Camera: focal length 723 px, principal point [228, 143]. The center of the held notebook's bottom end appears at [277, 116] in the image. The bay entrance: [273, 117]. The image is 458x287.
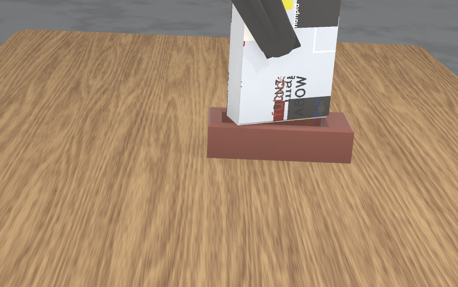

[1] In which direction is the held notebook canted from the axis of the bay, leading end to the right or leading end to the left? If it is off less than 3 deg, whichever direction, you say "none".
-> none
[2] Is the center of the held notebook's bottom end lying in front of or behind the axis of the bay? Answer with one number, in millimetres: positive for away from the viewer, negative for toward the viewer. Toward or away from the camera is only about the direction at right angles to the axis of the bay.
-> 0.3
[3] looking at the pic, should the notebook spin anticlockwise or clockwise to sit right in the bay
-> clockwise
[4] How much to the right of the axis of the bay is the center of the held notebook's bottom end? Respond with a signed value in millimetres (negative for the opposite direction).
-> 3.0
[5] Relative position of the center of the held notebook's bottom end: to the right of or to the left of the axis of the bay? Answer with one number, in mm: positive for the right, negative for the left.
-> 3.0
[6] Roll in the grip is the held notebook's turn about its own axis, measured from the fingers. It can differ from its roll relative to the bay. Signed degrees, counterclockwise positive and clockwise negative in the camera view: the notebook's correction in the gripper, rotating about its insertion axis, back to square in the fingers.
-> -28°
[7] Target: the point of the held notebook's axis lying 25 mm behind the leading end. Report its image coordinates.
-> [280, 80]
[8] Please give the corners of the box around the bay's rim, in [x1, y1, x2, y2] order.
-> [221, 109, 326, 126]
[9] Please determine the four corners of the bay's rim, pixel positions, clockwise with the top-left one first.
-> [221, 109], [321, 114], [326, 126], [221, 121]
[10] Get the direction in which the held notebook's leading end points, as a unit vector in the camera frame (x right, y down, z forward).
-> [-0.05, 0.93, 0.37]
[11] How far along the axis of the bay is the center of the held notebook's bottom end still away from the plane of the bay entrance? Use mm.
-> 1.2 mm
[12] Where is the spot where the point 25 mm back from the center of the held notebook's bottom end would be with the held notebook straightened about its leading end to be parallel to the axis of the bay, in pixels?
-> [280, 80]
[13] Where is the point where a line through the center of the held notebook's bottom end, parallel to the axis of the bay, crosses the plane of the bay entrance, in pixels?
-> [277, 118]
